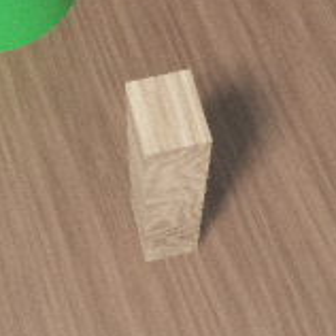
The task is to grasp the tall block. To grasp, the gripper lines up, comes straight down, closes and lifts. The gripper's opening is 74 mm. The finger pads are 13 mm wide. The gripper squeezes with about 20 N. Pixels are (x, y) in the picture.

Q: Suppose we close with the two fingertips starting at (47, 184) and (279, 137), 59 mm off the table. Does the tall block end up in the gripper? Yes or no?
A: Yes
